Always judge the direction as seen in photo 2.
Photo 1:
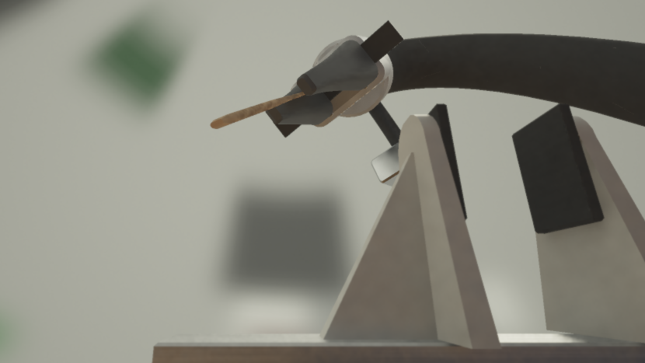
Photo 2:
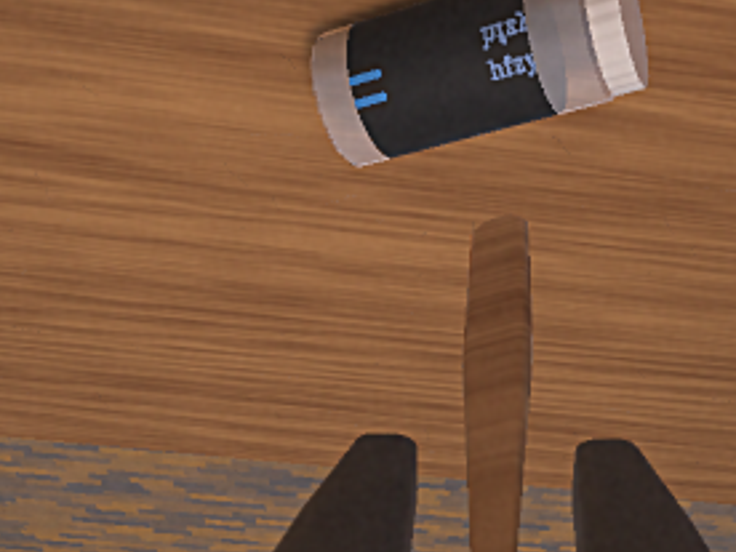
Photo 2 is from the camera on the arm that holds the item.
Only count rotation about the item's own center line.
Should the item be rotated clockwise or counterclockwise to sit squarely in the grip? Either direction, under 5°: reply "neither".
Clockwise
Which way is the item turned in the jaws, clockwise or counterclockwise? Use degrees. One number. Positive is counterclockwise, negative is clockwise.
+18
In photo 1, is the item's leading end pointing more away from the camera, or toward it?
Toward
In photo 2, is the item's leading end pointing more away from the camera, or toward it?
Away
